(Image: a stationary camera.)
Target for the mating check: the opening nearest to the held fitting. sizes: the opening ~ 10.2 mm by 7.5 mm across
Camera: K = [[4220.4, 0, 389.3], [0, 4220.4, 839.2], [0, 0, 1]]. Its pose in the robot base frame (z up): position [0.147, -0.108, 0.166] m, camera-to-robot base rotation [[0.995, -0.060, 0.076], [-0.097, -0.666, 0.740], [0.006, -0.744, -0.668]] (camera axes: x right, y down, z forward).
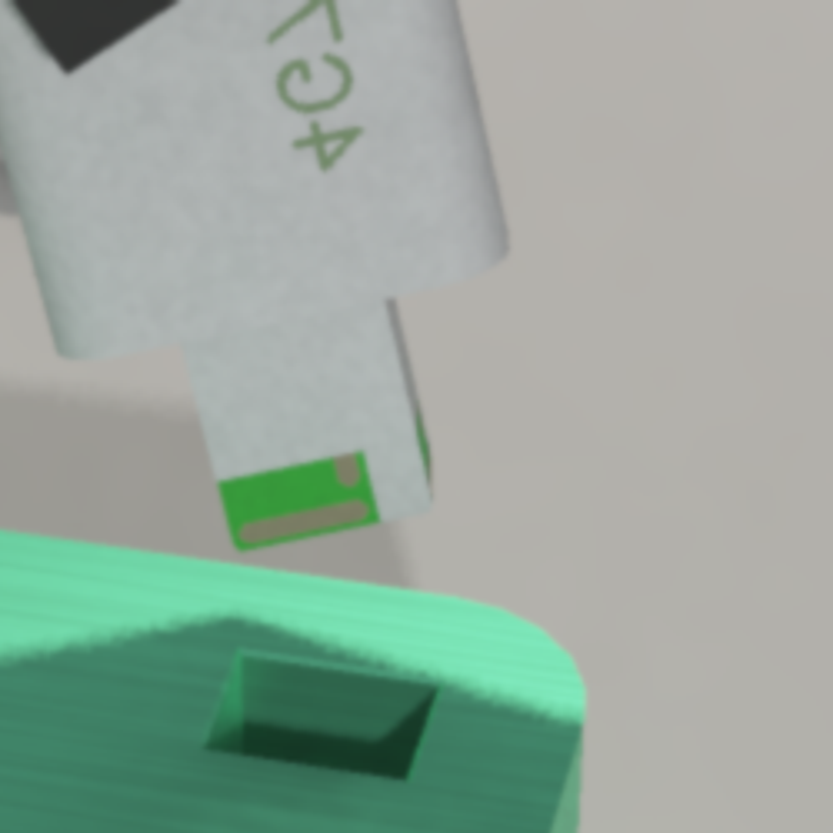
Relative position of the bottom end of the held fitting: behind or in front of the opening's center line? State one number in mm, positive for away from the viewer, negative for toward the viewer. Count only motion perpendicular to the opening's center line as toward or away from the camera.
5.5
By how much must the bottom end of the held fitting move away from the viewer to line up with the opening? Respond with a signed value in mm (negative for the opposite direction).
-5.5
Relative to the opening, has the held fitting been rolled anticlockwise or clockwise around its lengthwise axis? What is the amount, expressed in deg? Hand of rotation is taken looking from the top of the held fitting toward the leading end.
anticlockwise, 15 deg
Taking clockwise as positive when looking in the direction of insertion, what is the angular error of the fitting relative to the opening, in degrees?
-15°
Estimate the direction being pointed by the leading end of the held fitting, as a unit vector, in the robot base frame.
[0.20, -0.30, -0.93]
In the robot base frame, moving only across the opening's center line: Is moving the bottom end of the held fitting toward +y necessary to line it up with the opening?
no
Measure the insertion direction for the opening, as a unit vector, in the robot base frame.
[0.00, 0.00, -1.00]
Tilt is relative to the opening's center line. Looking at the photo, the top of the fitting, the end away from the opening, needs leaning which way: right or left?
right
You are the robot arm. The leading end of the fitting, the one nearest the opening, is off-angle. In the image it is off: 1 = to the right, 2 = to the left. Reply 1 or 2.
1
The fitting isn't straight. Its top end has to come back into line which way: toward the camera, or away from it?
toward
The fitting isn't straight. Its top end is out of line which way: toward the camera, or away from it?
away
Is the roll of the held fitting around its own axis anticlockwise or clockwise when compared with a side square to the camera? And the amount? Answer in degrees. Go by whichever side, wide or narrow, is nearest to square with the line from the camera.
clockwise, 6 deg
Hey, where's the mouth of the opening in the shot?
(322, 713)
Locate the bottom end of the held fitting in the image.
(335, 507)
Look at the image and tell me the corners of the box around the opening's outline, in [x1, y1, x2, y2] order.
[203, 651, 439, 777]
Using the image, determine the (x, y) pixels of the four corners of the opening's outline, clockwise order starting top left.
(241, 651), (439, 681), (406, 777), (203, 746)
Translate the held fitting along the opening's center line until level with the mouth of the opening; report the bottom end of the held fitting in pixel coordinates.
(336, 643)
